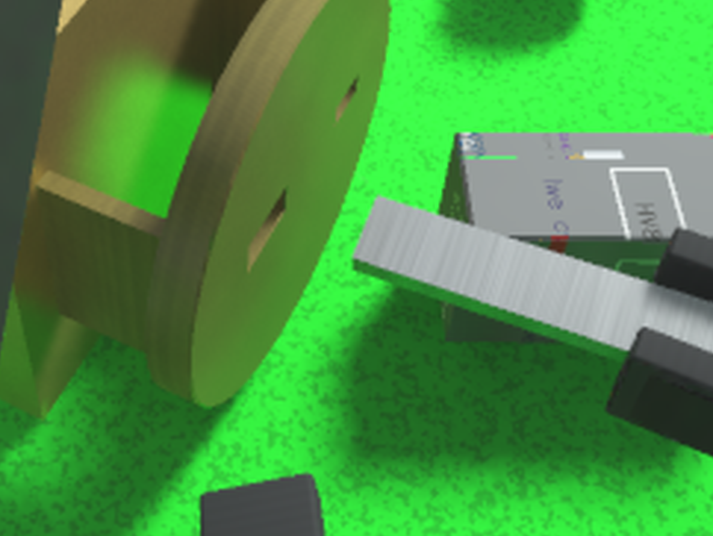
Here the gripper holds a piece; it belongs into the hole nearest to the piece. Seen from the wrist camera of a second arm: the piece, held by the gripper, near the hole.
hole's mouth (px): [267, 228]
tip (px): [364, 232]
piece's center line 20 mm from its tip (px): [508, 280]
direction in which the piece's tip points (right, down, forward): [-0.91, -0.30, 0.30]
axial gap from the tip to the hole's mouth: 12.3 mm
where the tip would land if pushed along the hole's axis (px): [282, 200]
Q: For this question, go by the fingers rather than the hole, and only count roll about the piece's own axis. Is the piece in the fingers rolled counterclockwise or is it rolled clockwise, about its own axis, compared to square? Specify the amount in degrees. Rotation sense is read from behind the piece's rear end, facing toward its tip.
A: 11° counterclockwise
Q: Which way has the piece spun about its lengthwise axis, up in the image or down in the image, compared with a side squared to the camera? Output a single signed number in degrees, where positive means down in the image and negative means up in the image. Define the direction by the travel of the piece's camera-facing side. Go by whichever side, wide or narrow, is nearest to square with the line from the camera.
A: -25
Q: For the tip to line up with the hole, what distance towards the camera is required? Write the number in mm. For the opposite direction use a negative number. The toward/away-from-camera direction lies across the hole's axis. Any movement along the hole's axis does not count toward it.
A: 2.1
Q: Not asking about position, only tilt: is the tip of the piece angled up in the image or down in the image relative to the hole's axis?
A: down
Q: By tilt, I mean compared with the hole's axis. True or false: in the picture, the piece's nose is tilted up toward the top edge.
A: False
